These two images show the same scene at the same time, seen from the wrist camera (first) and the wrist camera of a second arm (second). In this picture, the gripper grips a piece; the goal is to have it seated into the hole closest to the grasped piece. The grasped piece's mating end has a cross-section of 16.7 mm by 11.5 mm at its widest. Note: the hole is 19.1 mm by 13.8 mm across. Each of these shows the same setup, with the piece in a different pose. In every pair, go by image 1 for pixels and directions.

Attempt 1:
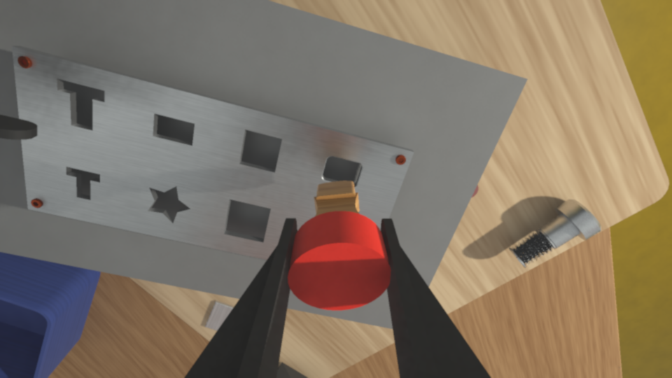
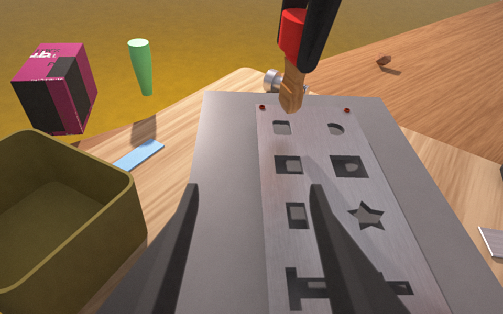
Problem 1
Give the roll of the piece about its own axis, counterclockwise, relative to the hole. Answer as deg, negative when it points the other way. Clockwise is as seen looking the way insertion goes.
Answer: +21
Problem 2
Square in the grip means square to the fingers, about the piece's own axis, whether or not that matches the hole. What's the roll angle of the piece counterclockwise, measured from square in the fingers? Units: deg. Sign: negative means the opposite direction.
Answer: +6
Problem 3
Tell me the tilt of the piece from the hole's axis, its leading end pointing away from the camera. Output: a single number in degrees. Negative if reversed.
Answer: 0
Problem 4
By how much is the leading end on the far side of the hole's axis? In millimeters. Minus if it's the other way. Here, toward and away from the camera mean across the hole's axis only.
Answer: +1.1
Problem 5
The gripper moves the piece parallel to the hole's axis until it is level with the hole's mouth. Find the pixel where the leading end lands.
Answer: [335, 174]
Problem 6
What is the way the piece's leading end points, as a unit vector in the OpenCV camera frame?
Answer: [-0.01, -0.41, 0.91]

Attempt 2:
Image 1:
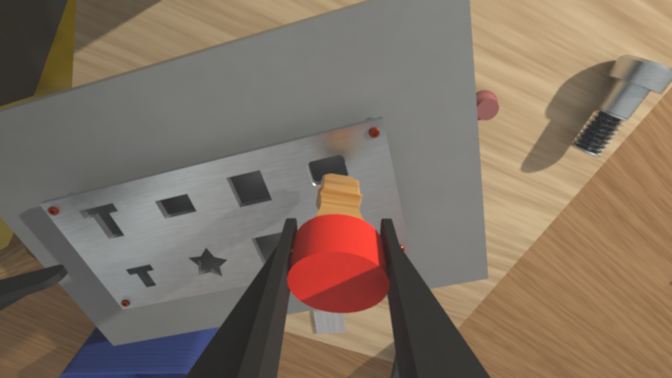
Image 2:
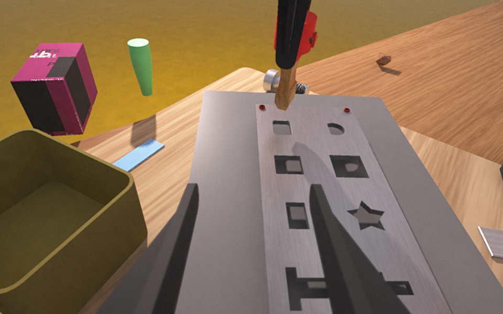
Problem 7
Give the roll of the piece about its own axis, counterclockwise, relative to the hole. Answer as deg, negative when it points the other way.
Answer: -25
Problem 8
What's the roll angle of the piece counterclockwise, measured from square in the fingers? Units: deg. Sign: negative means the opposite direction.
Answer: -10
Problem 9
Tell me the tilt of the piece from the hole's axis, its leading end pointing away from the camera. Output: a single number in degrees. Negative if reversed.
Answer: 0
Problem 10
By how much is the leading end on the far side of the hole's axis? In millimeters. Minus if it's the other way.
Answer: -2.1
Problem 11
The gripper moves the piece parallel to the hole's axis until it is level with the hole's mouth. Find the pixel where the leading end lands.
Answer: [339, 167]
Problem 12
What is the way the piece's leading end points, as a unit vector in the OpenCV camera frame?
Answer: [0.01, -0.48, 0.87]

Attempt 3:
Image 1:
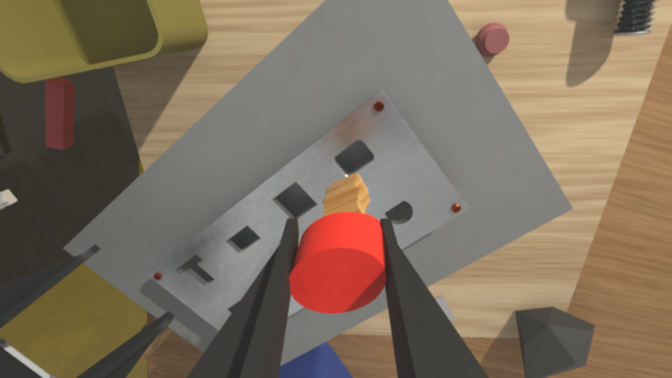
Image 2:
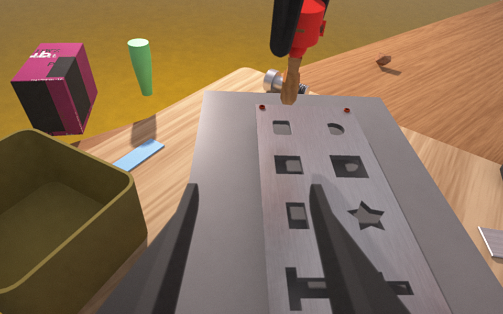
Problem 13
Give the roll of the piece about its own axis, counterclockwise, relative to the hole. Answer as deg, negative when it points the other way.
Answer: -10
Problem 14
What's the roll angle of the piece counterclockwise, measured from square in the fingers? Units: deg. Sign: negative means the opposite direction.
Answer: +29
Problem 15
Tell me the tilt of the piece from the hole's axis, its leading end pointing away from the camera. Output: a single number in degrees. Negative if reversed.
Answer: -2
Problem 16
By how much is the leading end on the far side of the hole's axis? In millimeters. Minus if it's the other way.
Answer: +2.5
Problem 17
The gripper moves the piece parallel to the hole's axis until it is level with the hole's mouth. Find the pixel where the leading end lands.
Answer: [349, 162]
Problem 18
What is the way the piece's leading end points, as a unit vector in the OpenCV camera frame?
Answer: [0.09, -0.46, 0.88]
